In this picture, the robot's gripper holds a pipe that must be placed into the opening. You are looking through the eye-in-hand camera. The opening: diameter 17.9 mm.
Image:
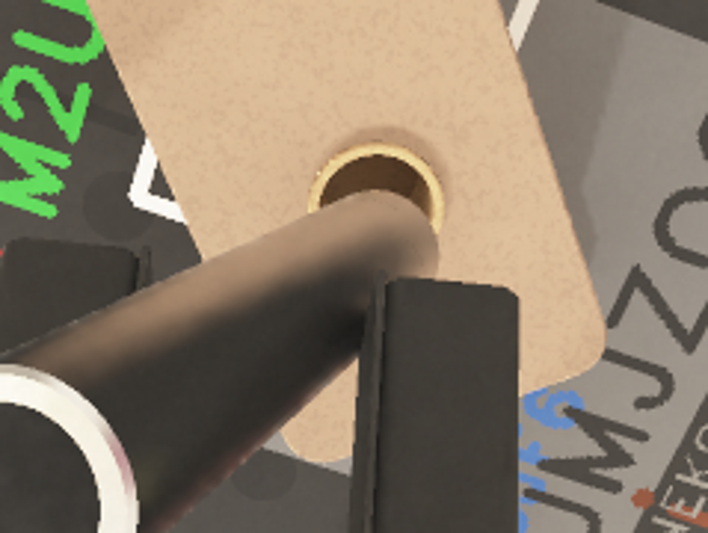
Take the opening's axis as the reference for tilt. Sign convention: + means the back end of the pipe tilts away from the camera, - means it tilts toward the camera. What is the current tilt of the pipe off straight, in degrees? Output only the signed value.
-10.1
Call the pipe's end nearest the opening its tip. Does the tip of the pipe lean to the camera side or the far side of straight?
It leans to the far side, by 10.1°.
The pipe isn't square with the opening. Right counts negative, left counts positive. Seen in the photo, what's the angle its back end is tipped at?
16.5°
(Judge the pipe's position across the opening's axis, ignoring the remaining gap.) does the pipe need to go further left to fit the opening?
no
